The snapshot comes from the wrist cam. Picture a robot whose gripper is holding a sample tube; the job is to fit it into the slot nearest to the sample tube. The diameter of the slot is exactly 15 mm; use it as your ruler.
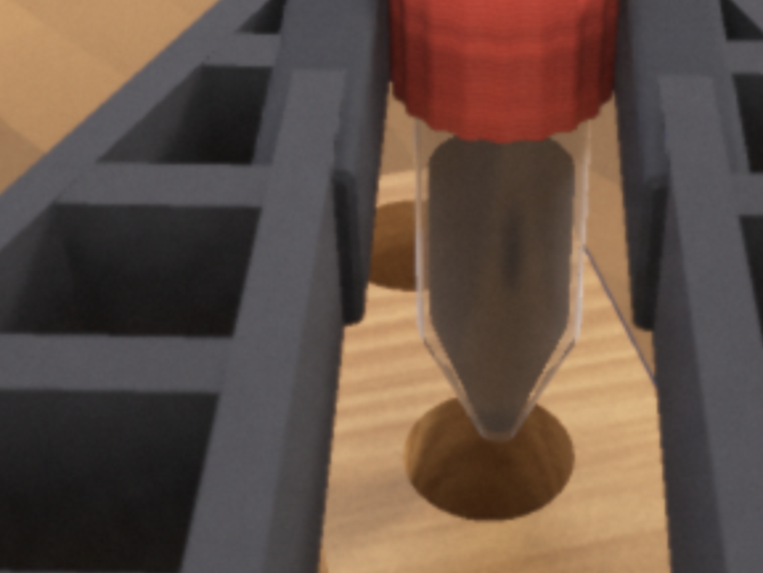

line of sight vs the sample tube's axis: 44°
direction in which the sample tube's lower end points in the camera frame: [0.00, 0.86, 0.51]
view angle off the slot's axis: 44°
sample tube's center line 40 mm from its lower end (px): (503, 27)
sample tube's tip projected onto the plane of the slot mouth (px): (497, 456)
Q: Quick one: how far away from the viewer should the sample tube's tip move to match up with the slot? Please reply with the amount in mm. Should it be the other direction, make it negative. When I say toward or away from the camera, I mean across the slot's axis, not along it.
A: 0.3
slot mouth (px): (488, 453)
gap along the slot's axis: 3.5 mm
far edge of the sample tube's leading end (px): (497, 413)
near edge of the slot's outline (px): (487, 521)
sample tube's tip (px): (497, 427)
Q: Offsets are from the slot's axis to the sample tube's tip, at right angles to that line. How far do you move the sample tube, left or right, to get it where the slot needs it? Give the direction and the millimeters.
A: 0.7 mm left
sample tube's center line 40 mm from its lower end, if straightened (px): (503, 26)
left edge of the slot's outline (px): (403, 452)
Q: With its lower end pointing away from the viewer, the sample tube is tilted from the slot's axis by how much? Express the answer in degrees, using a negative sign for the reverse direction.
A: 0
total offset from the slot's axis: 0.8 mm
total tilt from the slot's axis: 0°
